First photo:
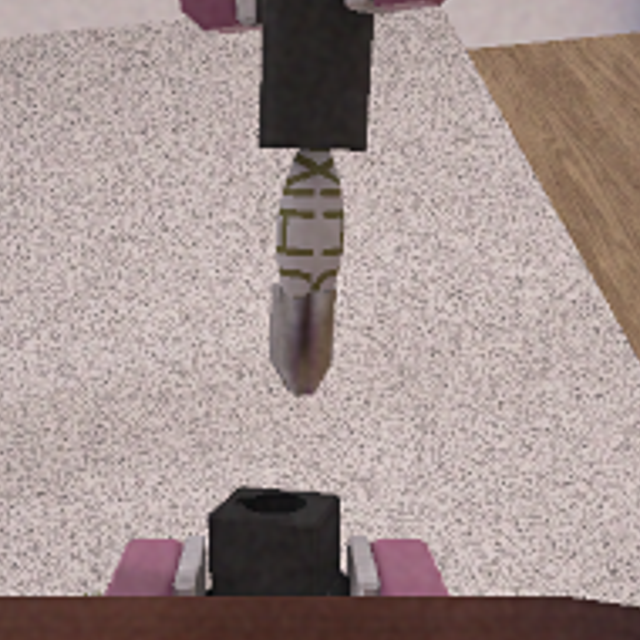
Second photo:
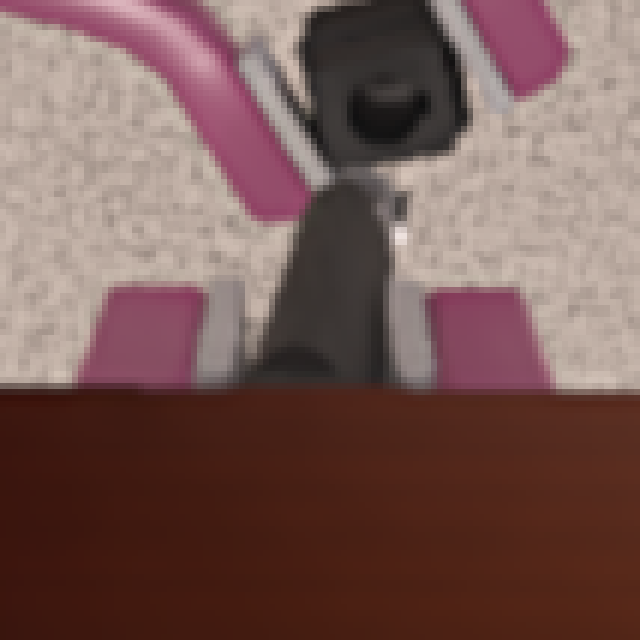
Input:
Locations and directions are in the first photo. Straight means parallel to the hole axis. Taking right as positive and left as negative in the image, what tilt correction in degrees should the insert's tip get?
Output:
3°
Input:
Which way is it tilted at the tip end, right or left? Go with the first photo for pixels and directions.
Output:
left
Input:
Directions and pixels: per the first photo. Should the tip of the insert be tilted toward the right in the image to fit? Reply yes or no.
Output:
yes
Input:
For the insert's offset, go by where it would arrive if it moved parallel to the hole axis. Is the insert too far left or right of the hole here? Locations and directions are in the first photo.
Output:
right
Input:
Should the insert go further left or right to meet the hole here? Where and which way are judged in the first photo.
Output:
left
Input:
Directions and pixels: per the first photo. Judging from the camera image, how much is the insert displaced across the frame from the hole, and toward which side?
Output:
3.1 mm toward the right
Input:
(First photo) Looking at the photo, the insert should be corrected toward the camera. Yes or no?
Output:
Yes
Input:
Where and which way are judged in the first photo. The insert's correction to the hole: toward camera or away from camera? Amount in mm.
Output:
Toward camera, 2.7 mm.
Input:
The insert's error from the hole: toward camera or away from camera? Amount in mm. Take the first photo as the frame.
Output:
Away from camera, 2.7 mm.
